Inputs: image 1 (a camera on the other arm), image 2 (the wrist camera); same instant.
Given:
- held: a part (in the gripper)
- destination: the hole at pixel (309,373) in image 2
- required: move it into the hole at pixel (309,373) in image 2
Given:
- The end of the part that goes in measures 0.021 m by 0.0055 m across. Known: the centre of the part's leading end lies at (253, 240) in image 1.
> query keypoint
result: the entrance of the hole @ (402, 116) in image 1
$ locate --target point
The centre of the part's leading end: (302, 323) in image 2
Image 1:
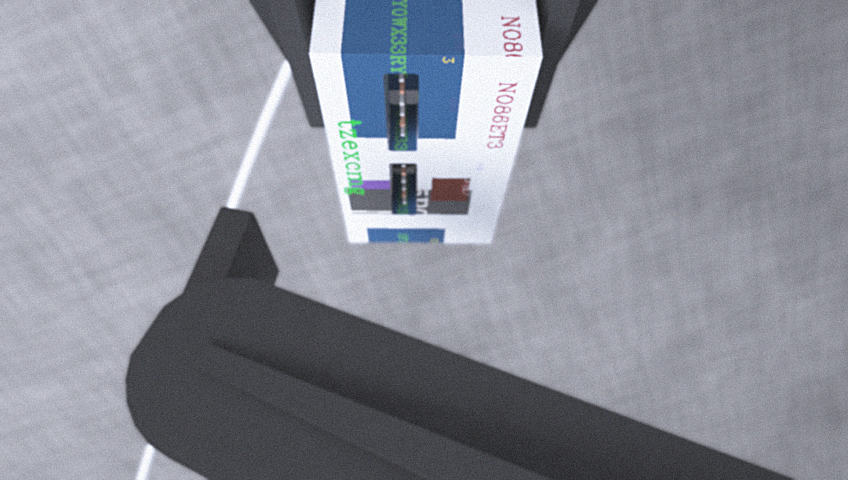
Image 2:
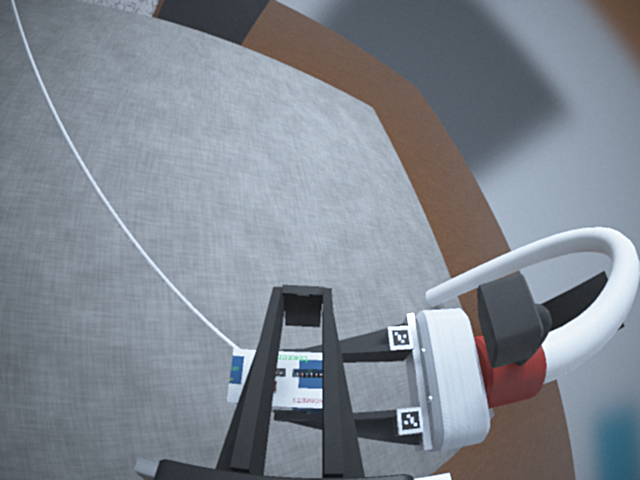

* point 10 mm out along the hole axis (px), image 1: (400, 161)
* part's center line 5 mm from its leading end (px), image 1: (242, 267)
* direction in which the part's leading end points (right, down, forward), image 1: [0.20, -0.86, 0.47]
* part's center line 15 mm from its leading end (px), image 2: (303, 307)
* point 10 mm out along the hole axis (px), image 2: (309, 369)
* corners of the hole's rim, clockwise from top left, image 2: (292, 368), (326, 369), (326, 378), (291, 377)
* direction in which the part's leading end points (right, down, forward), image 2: [-0.04, 0.79, 0.61]
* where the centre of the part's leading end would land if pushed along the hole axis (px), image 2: (304, 338)
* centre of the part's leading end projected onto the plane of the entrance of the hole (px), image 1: (270, 128)

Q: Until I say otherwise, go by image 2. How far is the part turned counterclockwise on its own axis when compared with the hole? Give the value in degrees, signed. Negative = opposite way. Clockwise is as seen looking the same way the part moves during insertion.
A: -1

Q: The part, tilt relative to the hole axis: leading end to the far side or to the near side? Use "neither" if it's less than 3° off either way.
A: near side

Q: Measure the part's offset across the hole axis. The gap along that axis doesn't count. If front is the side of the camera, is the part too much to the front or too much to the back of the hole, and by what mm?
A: Too much to the back, 24.9 mm.

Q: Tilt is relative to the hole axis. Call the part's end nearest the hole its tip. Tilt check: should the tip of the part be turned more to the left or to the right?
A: right

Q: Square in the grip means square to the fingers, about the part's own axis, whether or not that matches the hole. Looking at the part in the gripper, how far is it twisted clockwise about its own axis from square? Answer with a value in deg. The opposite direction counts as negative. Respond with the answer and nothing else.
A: 1
